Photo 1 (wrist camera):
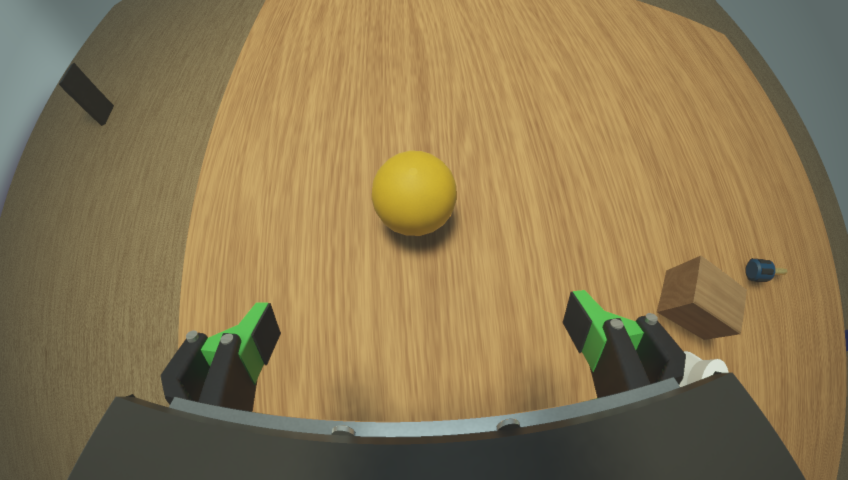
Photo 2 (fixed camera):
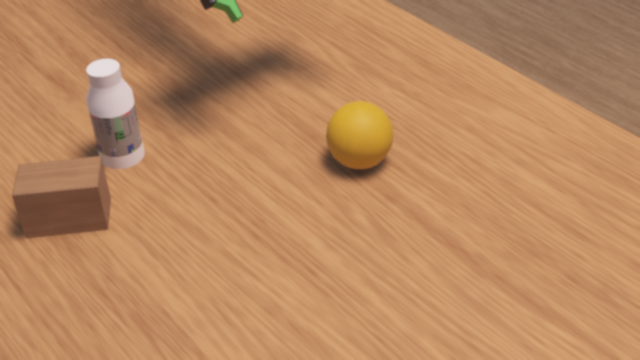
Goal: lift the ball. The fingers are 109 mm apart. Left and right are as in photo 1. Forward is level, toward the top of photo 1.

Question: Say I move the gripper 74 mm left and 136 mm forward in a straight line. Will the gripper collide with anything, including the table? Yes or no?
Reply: No
